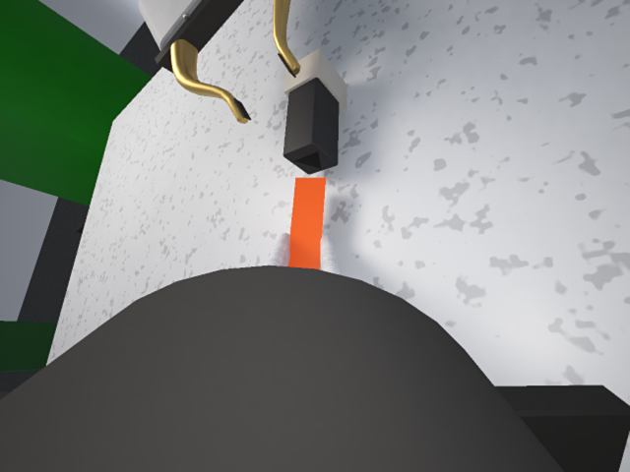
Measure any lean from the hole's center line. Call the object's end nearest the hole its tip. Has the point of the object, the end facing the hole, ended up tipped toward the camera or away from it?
Toward the camera

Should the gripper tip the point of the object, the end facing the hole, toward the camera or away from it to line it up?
Away from it

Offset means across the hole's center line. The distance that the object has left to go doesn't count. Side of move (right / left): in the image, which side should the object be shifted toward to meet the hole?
Left

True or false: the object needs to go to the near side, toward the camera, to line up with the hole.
True

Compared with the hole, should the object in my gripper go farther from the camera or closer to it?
It should go closer to the camera.

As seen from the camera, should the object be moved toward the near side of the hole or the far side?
near

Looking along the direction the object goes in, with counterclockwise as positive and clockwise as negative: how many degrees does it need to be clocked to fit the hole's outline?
25°

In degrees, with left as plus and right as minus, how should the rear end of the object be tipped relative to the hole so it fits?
-2°

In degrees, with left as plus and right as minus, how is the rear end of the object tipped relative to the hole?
+2°

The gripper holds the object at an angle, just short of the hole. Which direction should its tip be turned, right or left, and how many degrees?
Left, 2 degrees
